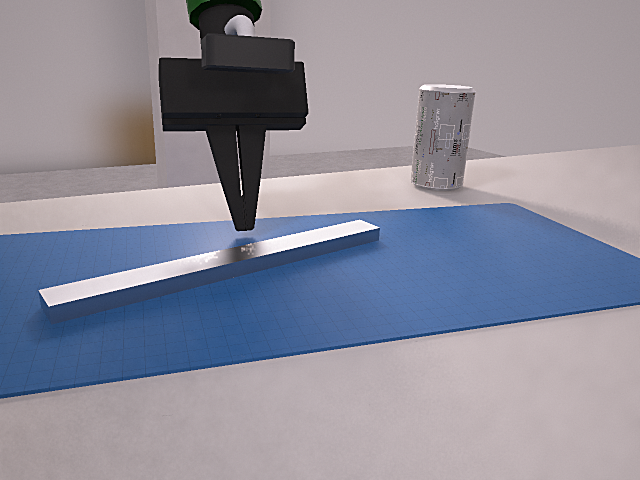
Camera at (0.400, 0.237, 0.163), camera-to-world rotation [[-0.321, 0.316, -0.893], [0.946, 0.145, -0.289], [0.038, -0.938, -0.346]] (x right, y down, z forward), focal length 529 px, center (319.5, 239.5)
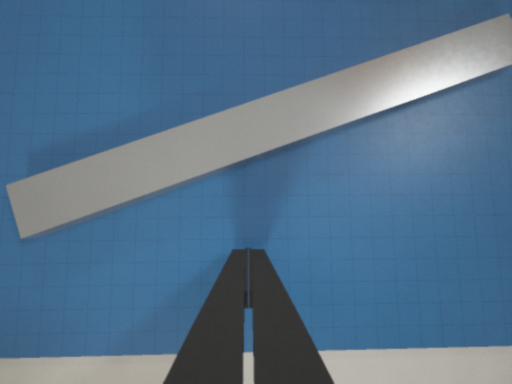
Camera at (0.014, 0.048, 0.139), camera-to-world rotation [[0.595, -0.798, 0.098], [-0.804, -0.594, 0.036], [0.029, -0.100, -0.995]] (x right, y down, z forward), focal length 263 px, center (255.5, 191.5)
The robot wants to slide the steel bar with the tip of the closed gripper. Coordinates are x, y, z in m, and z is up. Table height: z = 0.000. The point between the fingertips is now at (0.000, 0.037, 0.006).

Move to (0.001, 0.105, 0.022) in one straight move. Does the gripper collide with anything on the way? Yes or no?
No

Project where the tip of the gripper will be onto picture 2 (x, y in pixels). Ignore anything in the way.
(127, 164)

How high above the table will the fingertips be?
0.022 m
